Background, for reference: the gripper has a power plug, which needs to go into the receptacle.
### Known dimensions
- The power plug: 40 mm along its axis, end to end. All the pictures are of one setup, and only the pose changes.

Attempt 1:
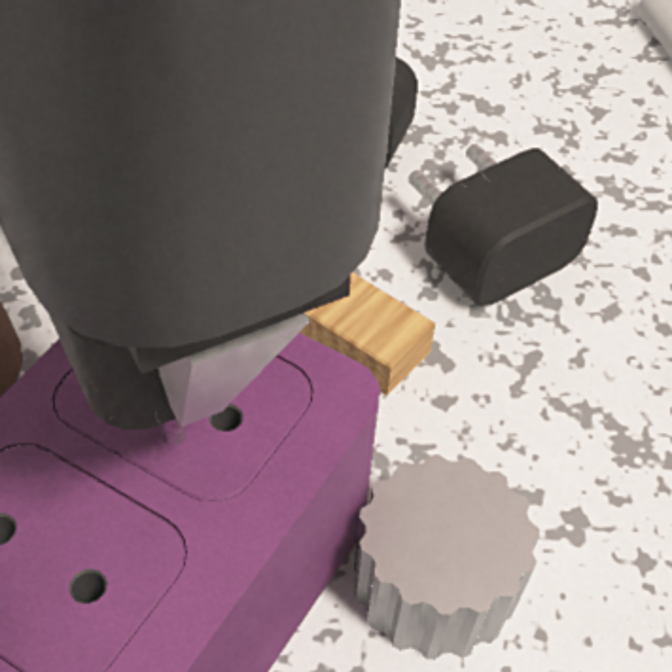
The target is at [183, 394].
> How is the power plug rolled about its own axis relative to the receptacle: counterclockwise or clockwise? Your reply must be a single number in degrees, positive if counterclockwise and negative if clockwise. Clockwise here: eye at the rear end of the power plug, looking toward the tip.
-32

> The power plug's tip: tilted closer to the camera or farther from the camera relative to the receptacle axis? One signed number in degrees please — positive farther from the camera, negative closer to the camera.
0

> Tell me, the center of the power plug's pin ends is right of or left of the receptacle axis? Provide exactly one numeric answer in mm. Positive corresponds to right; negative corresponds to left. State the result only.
-5.1

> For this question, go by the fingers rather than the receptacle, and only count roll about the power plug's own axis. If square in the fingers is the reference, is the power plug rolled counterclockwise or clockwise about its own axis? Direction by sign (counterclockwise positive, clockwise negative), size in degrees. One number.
0

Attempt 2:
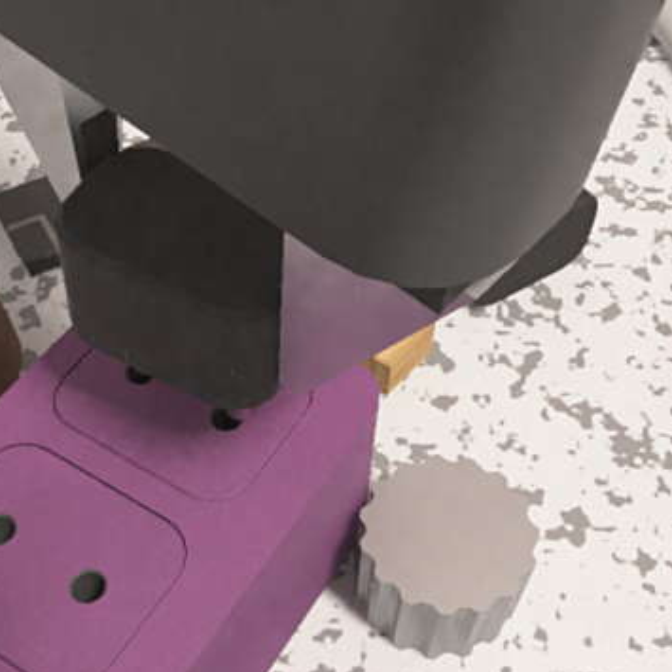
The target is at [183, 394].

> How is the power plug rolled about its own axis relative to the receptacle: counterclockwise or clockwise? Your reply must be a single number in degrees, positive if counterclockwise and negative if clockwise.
+5

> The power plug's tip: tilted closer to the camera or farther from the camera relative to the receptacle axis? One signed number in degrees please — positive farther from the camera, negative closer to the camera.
+1

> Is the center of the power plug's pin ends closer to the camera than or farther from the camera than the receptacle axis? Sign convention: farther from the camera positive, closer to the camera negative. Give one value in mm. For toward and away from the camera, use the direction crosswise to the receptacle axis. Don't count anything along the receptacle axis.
-1.2

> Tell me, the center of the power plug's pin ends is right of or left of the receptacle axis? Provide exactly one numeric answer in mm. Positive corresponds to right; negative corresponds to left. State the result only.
+1.7

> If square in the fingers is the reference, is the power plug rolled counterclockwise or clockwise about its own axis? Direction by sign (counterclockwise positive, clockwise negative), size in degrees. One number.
+13

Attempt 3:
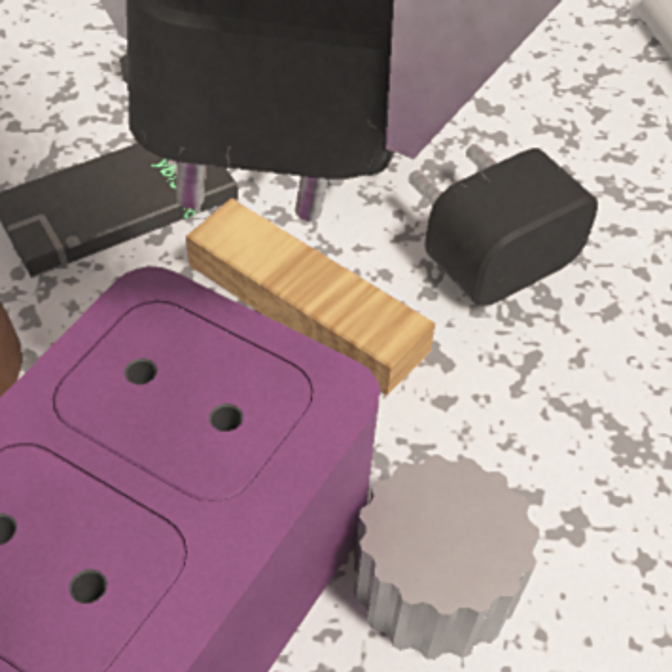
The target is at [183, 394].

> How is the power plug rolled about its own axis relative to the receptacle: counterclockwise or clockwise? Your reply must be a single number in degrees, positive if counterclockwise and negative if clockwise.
+32

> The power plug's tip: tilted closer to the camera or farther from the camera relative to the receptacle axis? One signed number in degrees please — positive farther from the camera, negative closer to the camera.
0

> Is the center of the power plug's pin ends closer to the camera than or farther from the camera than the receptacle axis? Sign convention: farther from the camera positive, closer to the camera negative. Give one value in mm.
+12.4

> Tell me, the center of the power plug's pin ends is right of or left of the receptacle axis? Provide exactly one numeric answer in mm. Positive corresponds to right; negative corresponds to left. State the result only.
+14.5

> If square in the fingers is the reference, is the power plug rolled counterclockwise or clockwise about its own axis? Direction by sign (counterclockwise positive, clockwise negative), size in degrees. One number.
+32

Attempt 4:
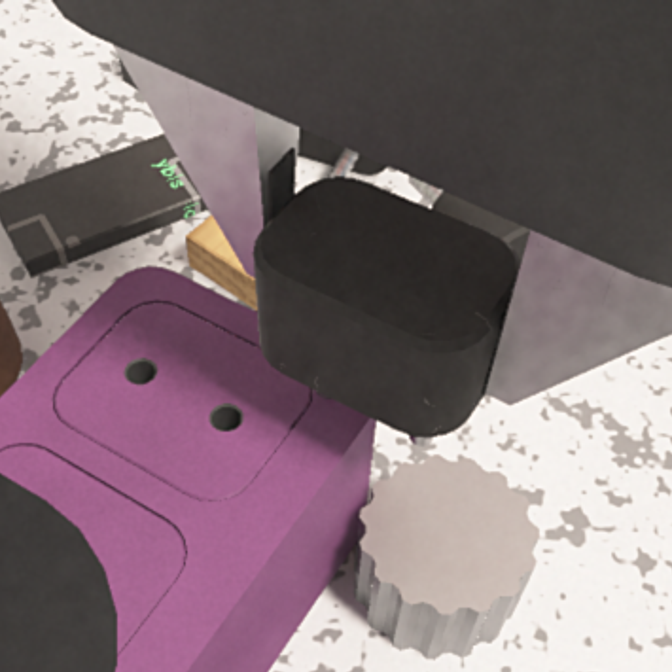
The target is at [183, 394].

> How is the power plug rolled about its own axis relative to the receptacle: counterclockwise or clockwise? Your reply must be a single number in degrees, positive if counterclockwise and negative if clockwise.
0

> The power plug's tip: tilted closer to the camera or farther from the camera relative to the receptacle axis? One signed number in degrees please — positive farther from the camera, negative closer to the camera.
-1

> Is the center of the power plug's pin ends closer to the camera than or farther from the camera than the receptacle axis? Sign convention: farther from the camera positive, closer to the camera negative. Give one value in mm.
-5.7

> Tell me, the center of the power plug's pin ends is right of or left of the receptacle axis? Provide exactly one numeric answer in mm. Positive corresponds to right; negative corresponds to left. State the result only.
+33.9

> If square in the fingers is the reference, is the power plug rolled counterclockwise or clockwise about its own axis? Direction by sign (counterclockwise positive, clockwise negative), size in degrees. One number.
0

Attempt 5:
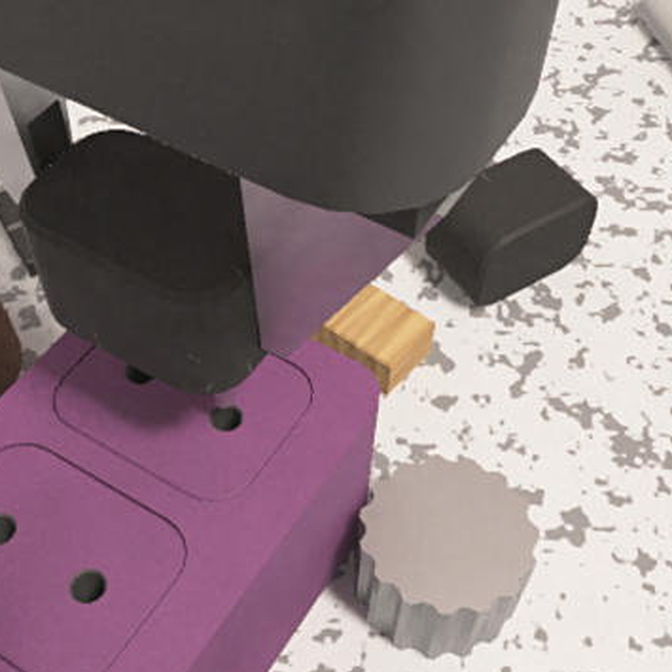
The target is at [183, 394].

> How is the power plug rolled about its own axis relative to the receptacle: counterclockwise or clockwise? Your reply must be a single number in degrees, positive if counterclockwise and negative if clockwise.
0

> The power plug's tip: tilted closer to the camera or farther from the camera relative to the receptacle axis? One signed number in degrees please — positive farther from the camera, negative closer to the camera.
0

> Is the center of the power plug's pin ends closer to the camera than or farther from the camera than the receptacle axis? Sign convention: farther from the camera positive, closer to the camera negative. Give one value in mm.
0.0

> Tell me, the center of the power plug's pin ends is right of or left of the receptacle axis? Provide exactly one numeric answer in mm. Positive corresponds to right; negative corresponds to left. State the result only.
0.0

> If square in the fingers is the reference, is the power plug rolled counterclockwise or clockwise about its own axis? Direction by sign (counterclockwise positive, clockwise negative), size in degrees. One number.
0

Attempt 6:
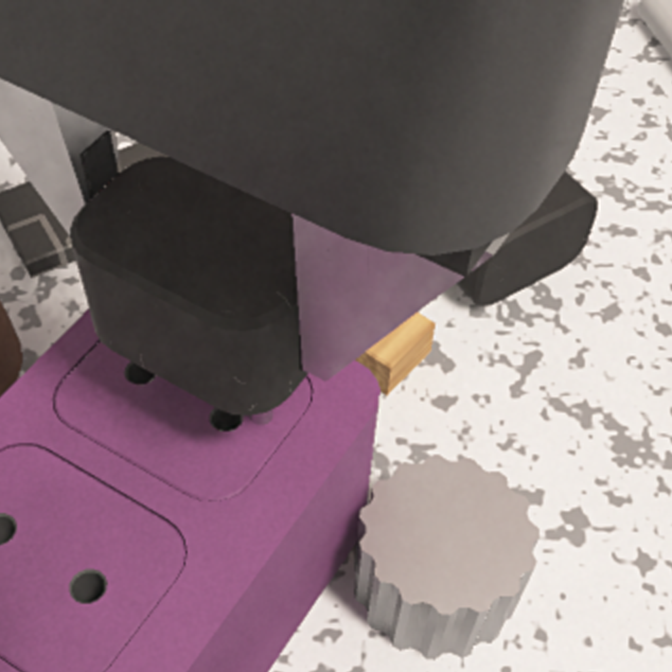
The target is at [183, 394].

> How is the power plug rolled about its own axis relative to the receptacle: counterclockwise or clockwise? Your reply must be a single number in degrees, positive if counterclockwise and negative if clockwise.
0

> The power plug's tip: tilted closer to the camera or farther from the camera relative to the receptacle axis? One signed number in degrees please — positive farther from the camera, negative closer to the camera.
0

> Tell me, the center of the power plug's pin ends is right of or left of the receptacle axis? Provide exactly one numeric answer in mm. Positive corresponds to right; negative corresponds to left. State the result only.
+6.2

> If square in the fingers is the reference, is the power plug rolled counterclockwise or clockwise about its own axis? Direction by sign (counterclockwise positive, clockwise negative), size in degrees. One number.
0

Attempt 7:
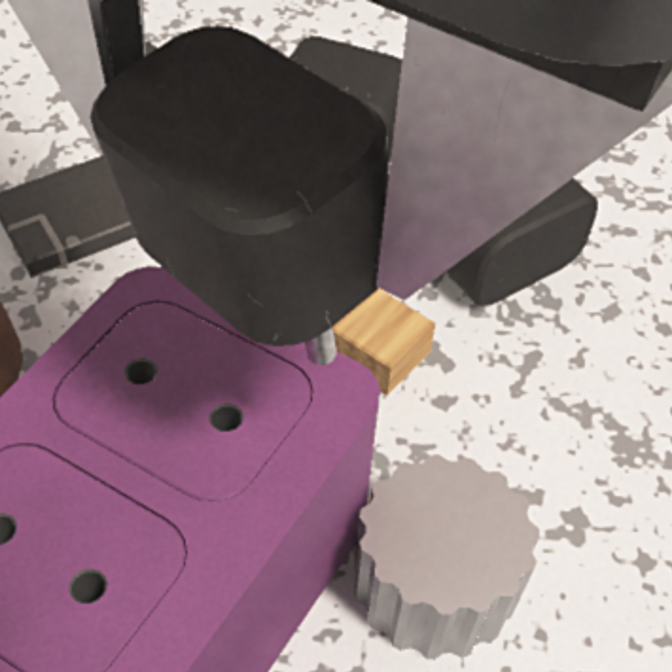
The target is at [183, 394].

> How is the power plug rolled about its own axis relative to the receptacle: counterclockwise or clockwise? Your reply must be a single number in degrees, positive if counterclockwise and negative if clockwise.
-16

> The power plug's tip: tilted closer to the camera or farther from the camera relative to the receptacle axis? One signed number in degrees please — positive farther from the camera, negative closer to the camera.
0

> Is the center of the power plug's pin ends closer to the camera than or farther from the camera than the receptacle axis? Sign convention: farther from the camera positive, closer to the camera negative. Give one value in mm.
-7.2

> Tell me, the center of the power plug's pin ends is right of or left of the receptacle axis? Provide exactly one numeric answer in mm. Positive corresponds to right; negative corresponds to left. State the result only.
+17.3

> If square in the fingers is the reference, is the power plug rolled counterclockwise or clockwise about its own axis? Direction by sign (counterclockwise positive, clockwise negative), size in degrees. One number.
-15

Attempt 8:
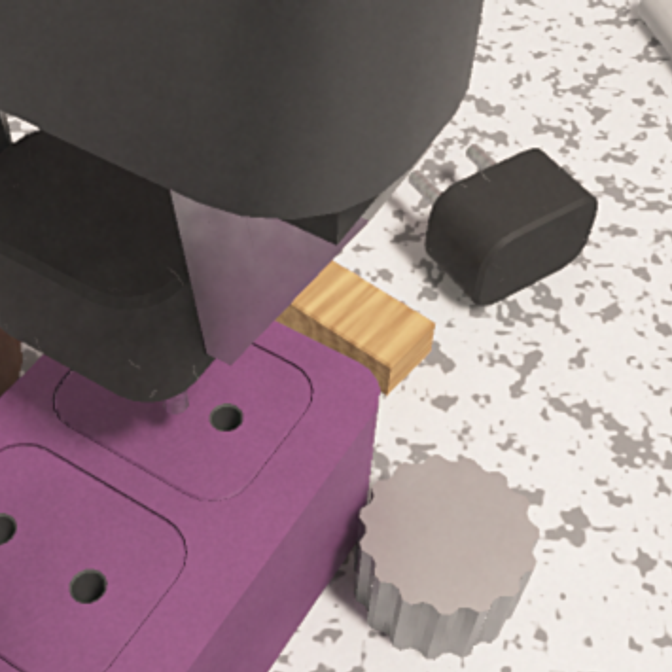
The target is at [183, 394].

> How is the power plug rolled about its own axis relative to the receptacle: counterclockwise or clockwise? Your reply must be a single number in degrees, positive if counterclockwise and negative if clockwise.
0

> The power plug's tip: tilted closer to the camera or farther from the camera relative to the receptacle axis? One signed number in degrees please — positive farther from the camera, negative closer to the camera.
0

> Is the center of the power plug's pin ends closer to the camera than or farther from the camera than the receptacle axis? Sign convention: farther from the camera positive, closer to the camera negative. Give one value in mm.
-1.6

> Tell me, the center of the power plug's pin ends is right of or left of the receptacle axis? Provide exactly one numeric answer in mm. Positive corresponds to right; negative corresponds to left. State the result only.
-8.3

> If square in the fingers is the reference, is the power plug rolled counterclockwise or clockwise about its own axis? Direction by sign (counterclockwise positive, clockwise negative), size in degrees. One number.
0
